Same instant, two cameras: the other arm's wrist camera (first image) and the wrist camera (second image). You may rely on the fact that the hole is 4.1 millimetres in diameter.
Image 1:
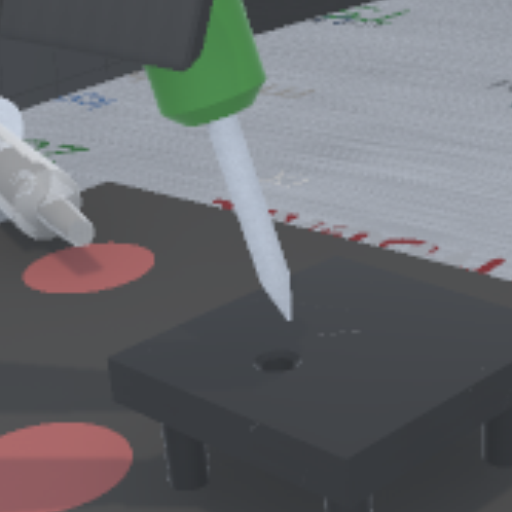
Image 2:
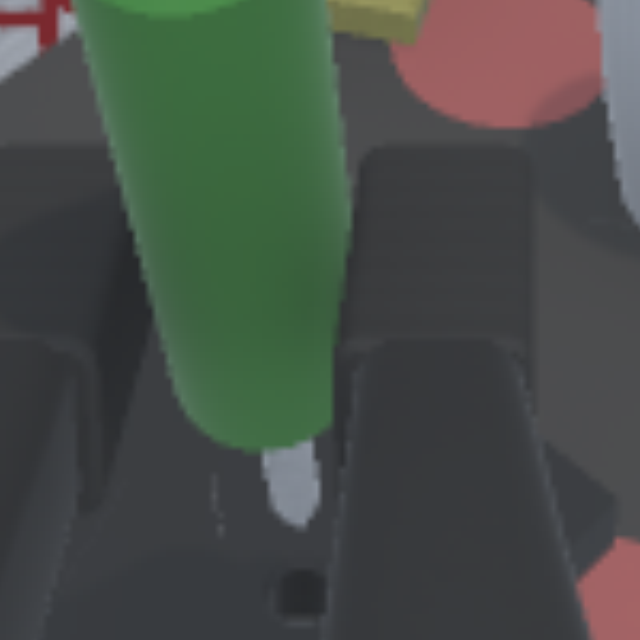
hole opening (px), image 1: (277, 360)
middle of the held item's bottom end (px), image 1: (289, 320)
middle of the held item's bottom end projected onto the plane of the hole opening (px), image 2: (300, 568)
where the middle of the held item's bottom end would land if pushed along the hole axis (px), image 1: (292, 359)
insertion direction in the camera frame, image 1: [-0.01, 0.86, 0.51]
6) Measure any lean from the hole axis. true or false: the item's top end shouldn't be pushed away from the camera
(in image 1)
true
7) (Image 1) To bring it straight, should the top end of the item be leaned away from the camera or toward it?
Lean it 5.1 degrees toward the camera.
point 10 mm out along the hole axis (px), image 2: (304, 496)
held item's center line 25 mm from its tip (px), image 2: (270, 361)
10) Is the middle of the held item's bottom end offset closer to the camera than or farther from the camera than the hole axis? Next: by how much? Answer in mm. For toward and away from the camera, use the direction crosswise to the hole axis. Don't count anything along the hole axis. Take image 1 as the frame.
0.1 mm farther
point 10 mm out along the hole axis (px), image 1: (271, 277)
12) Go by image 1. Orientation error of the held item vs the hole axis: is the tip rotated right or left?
right
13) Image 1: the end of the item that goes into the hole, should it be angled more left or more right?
left
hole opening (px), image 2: (302, 590)
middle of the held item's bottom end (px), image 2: (301, 524)
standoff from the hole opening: 4.8 mm
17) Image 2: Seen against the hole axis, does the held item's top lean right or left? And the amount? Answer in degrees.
4.6 deg left
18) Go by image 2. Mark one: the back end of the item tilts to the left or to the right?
left
